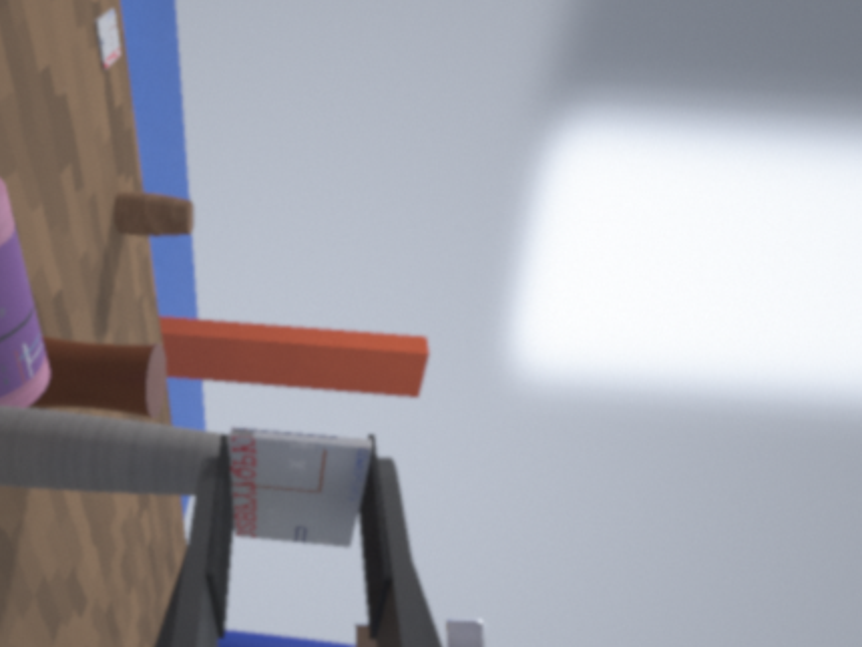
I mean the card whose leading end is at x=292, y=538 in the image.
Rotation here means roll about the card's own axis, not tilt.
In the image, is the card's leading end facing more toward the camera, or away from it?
Away
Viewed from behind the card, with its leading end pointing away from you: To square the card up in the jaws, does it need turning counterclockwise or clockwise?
Counterclockwise
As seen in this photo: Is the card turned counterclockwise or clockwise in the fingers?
Clockwise
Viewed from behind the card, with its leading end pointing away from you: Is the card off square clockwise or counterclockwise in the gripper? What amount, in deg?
Clockwise, 4°
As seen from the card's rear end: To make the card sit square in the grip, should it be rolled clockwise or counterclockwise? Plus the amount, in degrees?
Counterclockwise, 4°
